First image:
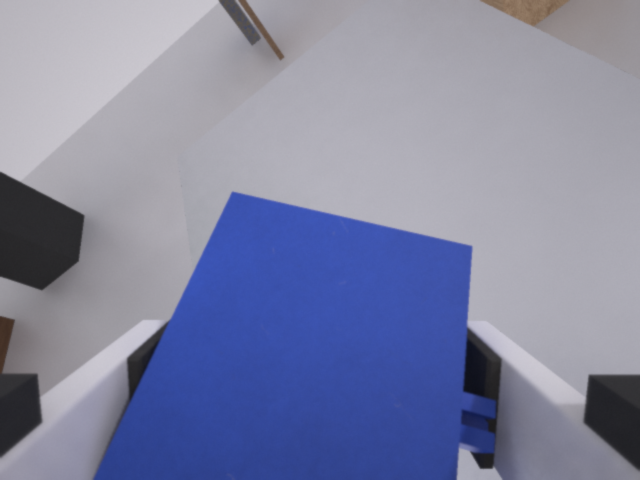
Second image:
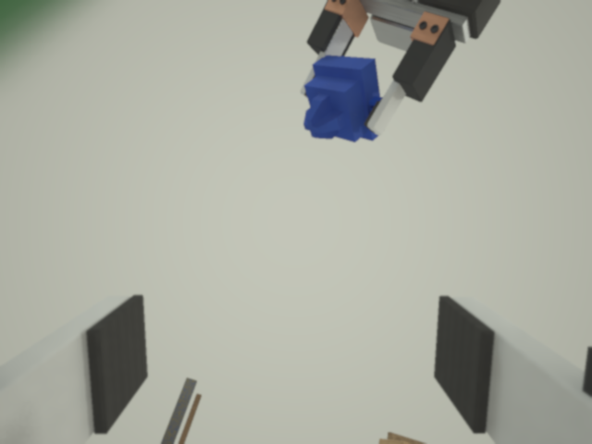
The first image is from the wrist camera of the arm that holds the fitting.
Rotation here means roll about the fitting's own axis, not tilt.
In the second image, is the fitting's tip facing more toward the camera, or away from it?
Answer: toward
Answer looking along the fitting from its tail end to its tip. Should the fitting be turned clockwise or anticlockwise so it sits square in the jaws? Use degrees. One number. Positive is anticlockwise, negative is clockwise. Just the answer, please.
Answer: 14.9
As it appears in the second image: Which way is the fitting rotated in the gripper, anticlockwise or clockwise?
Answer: anticlockwise
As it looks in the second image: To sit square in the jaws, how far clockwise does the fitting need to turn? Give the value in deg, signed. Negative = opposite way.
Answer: 14.9
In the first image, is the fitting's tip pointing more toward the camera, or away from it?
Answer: away
